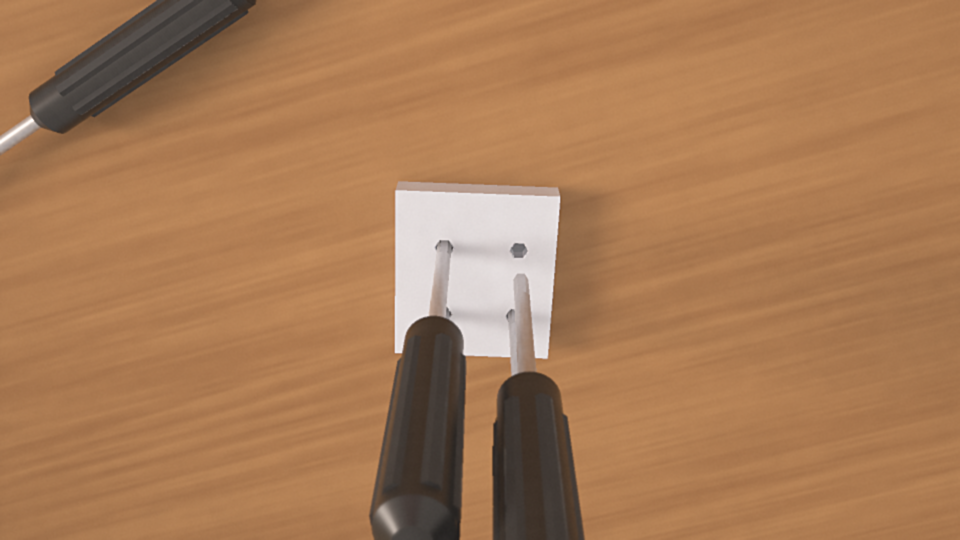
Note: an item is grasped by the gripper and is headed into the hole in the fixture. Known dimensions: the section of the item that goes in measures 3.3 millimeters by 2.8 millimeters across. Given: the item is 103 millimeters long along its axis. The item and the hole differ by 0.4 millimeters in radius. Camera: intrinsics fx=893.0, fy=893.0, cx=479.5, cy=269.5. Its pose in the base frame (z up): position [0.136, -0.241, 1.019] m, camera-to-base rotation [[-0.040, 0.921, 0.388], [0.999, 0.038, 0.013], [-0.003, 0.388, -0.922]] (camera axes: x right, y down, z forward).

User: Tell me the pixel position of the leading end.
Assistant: (520, 279)
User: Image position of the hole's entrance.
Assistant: (519, 251)
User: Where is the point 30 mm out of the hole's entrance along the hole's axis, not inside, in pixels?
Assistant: (524, 308)
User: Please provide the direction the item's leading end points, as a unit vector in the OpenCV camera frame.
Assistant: [0.01, -0.39, 0.92]
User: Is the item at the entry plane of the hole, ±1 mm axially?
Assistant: no
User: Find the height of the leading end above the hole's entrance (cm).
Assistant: 1.1 cm
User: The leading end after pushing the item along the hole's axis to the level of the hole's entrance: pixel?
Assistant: (518, 260)
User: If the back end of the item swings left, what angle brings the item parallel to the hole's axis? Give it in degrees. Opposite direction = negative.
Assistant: -1
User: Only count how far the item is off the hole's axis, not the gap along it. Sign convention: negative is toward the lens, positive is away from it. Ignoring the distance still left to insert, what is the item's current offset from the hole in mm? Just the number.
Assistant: 2
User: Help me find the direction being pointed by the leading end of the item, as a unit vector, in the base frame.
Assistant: [0.00, 0.01, -1.00]
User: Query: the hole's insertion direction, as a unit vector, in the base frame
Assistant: [0.00, 0.00, -1.00]
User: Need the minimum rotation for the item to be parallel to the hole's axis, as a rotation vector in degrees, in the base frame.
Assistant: [-1, 0, 0]
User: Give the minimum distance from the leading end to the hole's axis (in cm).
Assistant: 0.2 cm
